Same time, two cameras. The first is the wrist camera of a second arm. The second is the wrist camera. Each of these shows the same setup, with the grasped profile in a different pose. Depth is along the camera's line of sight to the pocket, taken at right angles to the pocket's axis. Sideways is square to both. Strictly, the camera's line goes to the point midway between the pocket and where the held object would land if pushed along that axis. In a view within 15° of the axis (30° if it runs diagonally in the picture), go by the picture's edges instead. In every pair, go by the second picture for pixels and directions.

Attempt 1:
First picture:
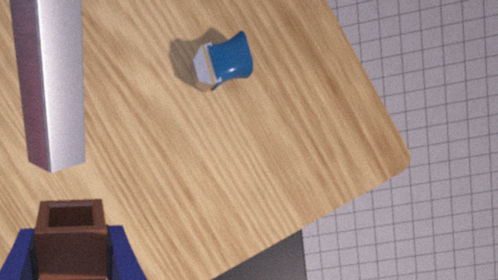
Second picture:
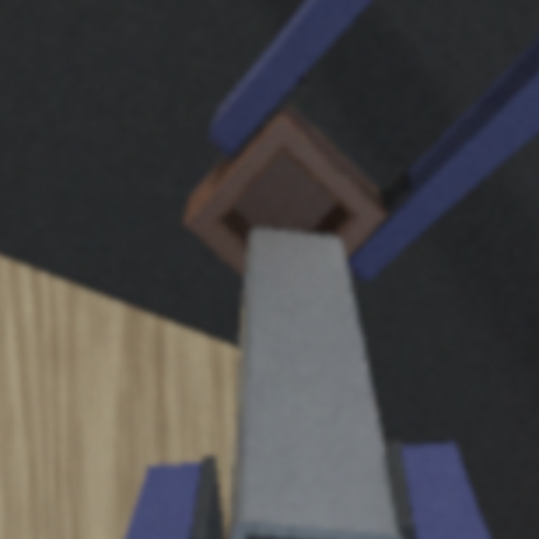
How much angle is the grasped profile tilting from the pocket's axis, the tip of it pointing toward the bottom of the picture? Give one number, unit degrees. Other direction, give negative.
0
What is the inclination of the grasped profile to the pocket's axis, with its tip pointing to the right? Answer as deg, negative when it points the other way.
0
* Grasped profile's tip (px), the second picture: [291, 278]
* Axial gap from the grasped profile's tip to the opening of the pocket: 19.0 mm

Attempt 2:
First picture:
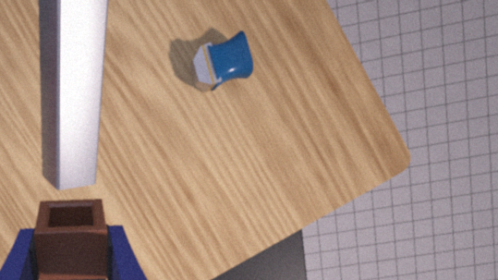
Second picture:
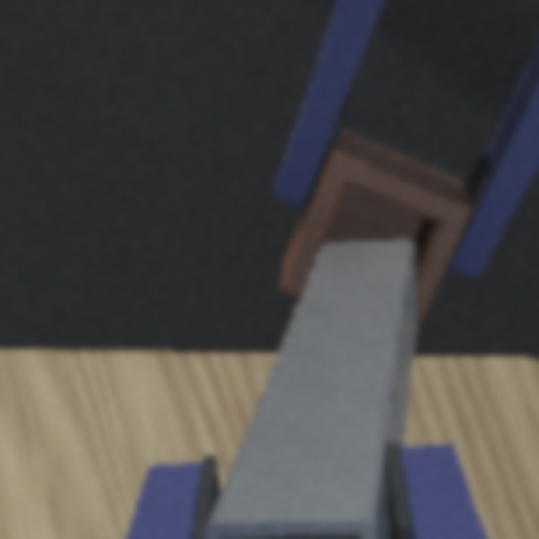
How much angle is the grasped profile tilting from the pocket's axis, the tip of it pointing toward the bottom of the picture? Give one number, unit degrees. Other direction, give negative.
2
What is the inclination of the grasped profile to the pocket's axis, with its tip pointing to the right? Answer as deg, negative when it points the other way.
4
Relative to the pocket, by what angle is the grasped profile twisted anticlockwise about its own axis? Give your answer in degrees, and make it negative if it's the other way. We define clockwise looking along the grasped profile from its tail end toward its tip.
25
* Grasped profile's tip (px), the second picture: [369, 287]
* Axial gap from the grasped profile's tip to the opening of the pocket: 12.5 mm

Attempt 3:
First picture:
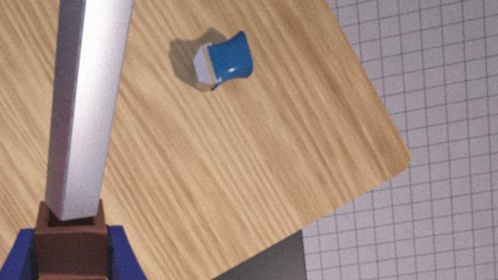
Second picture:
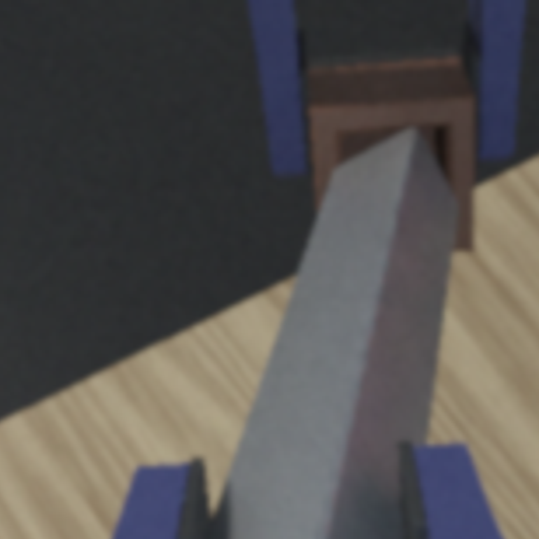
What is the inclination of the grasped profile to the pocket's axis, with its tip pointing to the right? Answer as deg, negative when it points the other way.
9
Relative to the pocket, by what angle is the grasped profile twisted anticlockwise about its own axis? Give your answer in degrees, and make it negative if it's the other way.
27
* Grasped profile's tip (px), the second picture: [396, 190]
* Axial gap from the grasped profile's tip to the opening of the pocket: 2.5 mm

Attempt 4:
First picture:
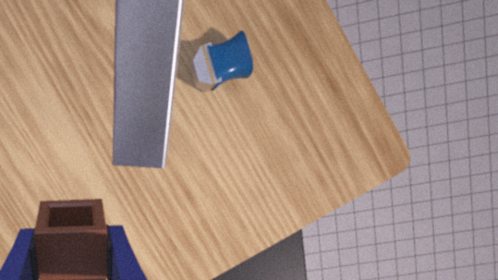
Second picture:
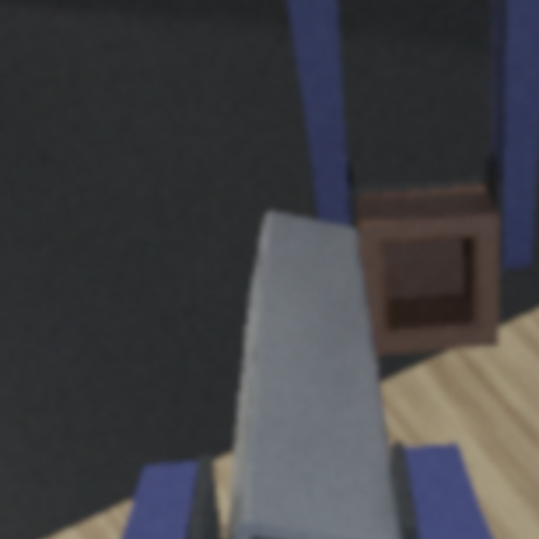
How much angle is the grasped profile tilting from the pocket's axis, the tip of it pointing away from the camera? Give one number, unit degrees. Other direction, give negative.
0
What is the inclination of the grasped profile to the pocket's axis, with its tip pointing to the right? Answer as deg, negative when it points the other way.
0
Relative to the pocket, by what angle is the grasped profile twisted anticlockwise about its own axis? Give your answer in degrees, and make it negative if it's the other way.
-16
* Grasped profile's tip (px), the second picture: [303, 265]
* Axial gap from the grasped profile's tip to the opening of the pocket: 24.9 mm

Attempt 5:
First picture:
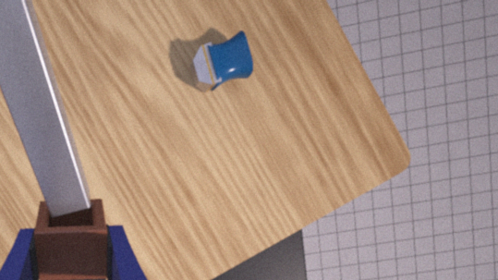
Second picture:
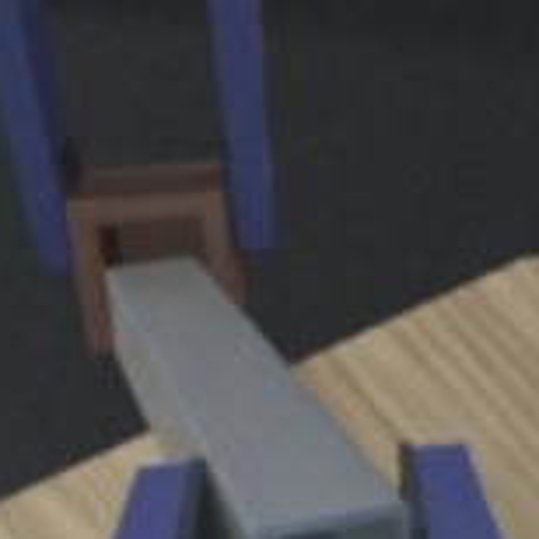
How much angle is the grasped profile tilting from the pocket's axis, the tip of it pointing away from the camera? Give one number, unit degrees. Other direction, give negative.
8
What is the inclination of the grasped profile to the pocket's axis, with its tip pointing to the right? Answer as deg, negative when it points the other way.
-12
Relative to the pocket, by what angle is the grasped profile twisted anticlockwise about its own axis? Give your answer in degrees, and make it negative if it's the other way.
-1
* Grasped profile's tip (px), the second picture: [157, 308]
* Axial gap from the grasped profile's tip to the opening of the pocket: 2.3 mm
